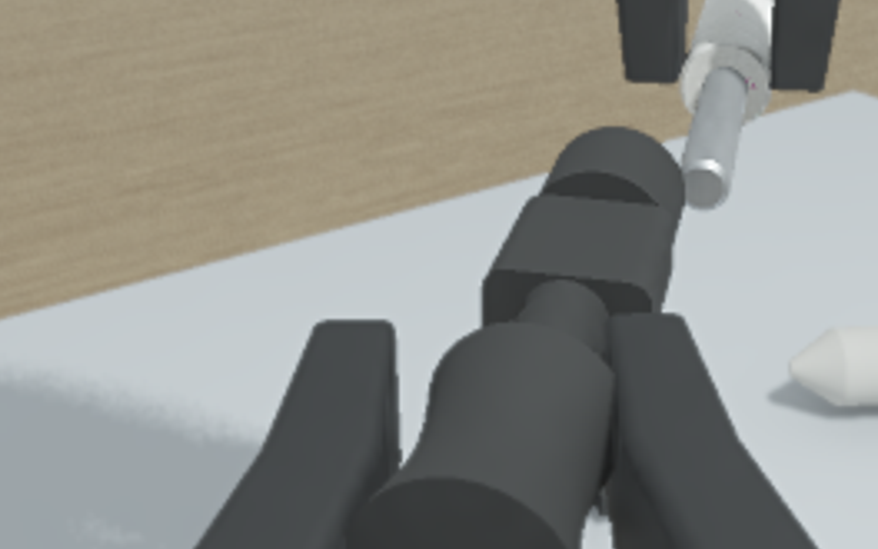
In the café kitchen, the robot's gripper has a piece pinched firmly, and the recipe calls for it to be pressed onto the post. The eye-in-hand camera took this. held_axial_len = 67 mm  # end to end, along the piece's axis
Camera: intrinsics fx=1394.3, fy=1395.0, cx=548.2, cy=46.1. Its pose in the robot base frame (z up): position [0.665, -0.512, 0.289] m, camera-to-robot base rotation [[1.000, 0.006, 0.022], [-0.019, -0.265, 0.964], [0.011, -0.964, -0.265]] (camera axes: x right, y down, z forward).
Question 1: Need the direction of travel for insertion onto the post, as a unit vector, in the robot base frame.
[0.21, 0.98, 0.02]

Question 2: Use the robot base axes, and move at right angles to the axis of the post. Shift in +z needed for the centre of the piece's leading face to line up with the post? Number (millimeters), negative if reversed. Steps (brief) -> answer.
Move right ≈ 8.9 mm, along [0.95, -0.20, -0.24]
Move away from the camera ≈ -2.9 mm, along [-0.24, 0.07, -0.97]
z: 8.9 × -0.24 + -2.9 × -0.97 = 0.7 mm
=> 0.7

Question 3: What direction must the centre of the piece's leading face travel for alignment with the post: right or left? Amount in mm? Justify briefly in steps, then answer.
Leading end at (618, 188), post at (702, 187)
Gap along the axis ≈ 0.7 mm
Pushed straight on, it lands at (618, 186)
Its miss has a component of 79.8 px left
Scale that way ≈ 8.99 px/mm
Offset = 79.8 / 8.99 = 8.9 mm
=> Right, 8.9 mm

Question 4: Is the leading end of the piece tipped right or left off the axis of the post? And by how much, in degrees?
0°

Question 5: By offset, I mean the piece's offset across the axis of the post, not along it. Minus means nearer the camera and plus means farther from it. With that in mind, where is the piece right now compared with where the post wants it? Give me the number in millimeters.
+2.9 mm

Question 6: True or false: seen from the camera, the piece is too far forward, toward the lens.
False

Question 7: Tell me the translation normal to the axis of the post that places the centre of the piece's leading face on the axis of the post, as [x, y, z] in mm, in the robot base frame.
[9.1, -1.9, 0.7]

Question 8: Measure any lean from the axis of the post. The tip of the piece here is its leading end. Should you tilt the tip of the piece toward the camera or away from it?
away

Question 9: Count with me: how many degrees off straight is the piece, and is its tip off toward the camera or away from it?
2 degrees, toward the camera.

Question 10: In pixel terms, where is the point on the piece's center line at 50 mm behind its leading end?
(517, 440)

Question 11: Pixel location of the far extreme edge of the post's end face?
(696, 206)

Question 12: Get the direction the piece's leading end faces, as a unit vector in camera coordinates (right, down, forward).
[0.20, -0.30, 0.93]

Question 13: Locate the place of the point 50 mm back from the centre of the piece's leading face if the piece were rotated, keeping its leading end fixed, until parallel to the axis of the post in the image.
(527, 424)
